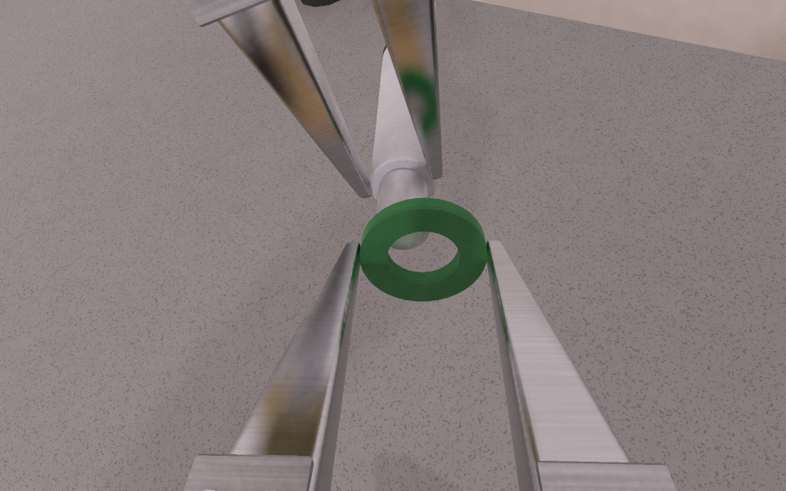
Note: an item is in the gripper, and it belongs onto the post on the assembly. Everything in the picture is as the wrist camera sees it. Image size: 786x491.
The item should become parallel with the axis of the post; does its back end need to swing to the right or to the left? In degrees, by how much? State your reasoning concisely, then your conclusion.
Leading end at (422, 247)
10 mm back along its center line: (423, 277)
If it were straight, that would be at (423, 277)
The difference has a component of 0.0 px to the left
At about 4.48 px/mm, that's 0.0 / 4.48 = 0.0 mm
Its back end leans asin(0.0 / 10) = 0° that way
Final answer: 0°

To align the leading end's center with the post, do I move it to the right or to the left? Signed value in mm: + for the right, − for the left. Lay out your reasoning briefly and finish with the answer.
Leading end at (422, 247), post at (402, 235)
Gap along the axis ≈ 4.9 mm
Pushed straight on, it lands at (422, 233)
Its miss has a component of 19.7 px to the right
Scale that way ≈ 4.05 px/mm
Offset = 19.7 / 4.05 = 4.9 mm
Final answer: -4.9

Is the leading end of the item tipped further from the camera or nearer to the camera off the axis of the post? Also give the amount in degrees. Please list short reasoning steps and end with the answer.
If it were straight, the item would be seen about 42° from end-on
It's seen about 42° from end-on
Its back end leans 42 - 42 = 0°
Final answer: 0°

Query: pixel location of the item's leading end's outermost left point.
(361, 247)

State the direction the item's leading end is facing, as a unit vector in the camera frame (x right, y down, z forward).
[0.02, -0.68, 0.73]
